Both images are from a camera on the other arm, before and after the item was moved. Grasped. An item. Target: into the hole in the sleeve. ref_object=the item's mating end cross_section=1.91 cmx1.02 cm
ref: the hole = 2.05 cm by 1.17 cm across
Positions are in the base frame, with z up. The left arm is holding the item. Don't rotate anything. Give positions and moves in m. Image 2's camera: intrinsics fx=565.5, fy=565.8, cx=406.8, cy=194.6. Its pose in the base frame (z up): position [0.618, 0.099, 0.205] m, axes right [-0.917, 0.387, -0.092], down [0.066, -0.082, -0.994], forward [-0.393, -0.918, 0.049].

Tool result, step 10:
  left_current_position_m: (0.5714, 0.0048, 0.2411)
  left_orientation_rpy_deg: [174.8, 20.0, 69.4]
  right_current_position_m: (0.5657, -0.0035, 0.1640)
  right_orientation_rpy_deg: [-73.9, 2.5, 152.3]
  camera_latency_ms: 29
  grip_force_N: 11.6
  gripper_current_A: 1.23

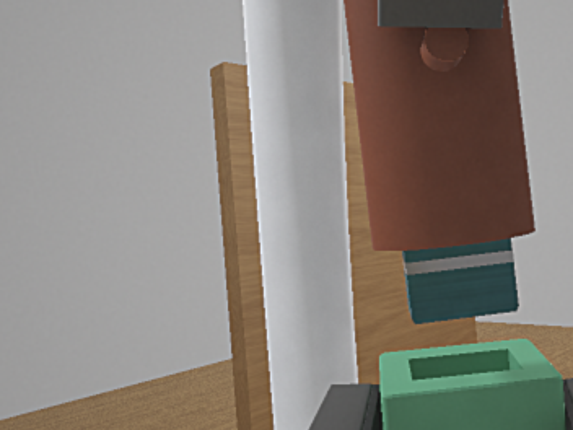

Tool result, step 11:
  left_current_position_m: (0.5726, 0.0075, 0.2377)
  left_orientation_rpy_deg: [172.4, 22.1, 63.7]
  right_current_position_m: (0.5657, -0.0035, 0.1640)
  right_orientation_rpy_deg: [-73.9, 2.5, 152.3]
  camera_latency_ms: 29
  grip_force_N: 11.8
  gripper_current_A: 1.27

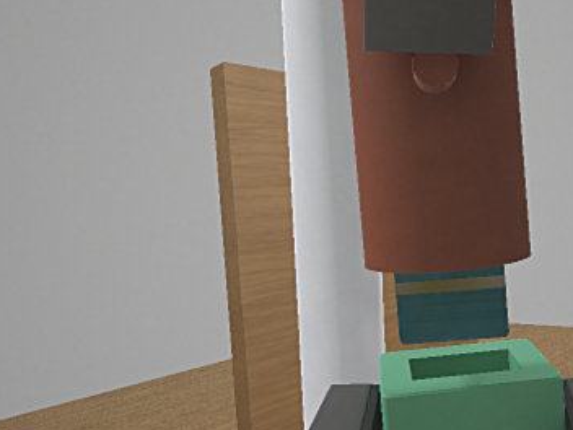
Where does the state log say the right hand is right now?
(0.5657, -0.0035, 0.1640)
